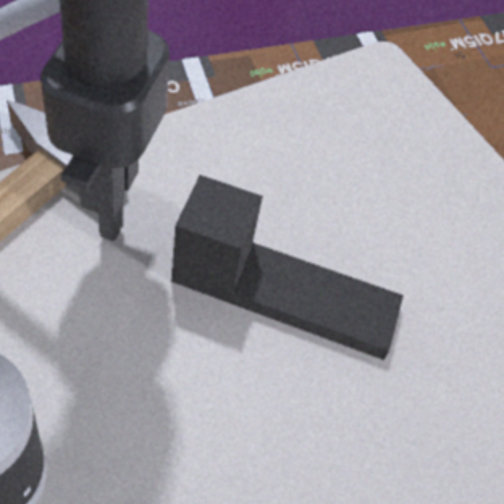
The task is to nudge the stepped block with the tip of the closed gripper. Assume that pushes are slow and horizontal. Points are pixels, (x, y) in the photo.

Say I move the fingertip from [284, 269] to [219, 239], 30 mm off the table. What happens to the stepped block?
It slides along with almost no turn.
